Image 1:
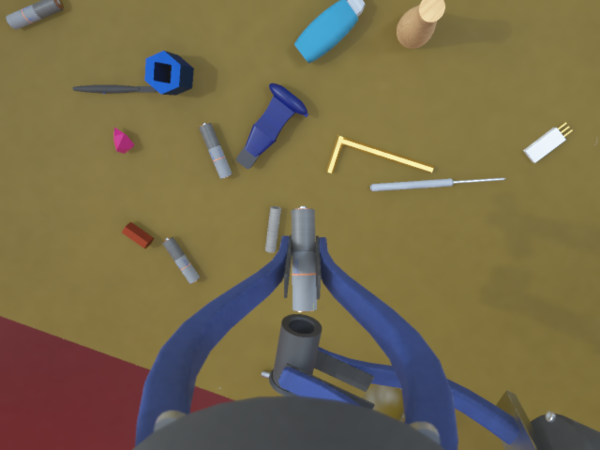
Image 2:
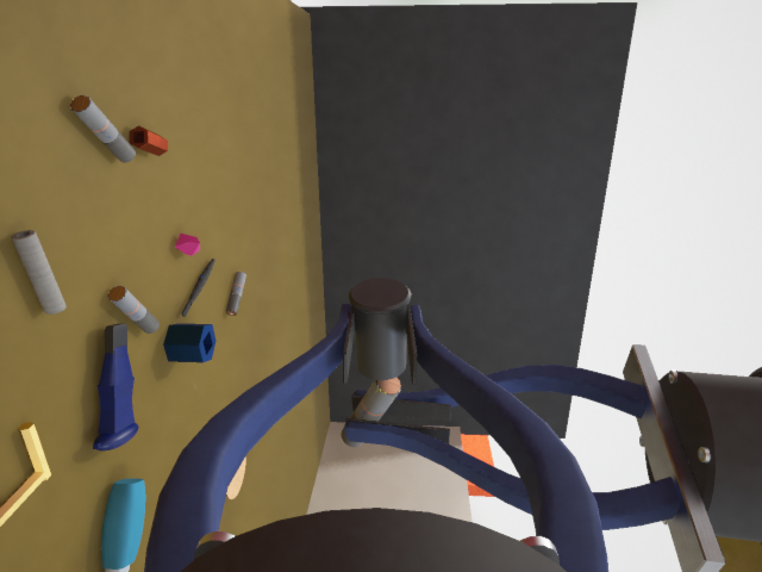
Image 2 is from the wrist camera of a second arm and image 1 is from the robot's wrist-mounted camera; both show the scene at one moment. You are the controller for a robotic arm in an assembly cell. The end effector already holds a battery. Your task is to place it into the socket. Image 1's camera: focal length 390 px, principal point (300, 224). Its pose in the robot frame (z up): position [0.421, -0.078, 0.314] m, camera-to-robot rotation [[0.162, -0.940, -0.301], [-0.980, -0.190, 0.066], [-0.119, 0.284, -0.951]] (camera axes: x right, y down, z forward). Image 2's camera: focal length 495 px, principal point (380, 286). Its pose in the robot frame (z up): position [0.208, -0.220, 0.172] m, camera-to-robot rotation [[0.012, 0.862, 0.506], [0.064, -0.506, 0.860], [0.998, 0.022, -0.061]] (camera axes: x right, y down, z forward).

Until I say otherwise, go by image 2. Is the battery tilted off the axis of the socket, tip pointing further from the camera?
no

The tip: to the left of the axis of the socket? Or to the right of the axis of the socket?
right

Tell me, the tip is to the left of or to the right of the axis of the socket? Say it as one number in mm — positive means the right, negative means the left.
3

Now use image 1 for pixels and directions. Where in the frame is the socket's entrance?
(301, 325)

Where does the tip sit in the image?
(304, 310)

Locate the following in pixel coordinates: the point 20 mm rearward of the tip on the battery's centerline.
(303, 263)

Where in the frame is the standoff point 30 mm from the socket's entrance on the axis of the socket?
(313, 264)

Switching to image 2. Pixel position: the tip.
(388, 383)

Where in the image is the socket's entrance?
(381, 364)

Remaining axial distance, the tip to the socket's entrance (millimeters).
9 mm

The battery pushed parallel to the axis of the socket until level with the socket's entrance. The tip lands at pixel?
(388, 364)

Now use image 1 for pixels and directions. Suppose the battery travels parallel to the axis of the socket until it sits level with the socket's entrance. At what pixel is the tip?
(301, 328)

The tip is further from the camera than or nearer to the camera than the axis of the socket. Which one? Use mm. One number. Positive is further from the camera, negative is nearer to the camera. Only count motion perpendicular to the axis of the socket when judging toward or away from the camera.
-3

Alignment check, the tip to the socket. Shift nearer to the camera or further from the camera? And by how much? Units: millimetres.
3 mm further
